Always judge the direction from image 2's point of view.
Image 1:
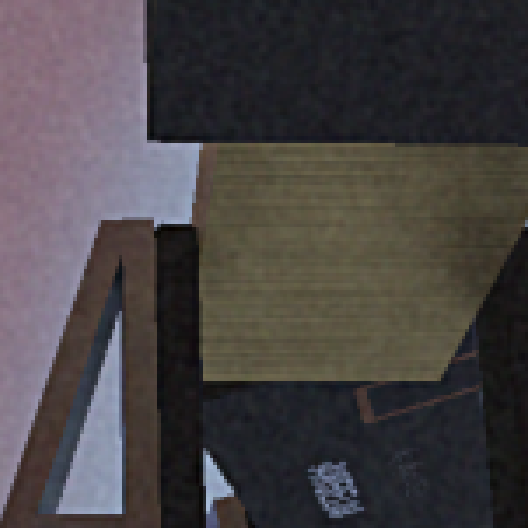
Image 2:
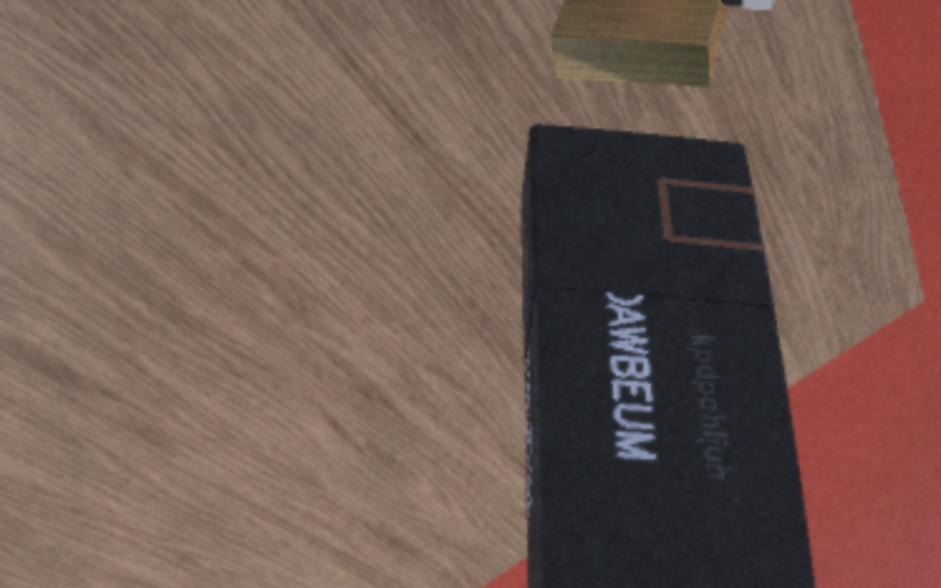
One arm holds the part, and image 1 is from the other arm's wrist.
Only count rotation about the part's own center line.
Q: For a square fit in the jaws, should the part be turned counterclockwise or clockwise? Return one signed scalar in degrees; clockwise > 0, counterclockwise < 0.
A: -4
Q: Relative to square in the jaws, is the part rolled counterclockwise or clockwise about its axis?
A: clockwise
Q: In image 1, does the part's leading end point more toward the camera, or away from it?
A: toward
